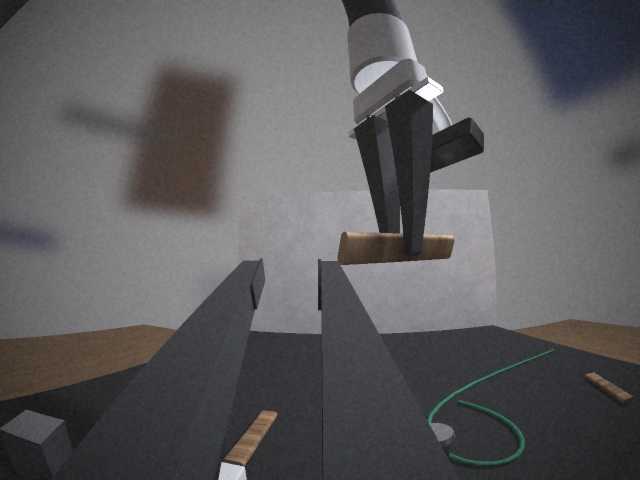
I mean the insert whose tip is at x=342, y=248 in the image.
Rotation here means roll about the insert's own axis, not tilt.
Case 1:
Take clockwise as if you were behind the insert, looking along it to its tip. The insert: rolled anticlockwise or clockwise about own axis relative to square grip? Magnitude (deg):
Anticlockwise, 23°

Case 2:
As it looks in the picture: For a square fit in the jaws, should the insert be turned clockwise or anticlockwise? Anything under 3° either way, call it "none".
Anticlockwise

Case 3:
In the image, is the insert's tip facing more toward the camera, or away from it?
Toward

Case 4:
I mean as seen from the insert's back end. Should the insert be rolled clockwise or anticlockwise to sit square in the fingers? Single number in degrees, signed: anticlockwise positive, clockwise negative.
-23
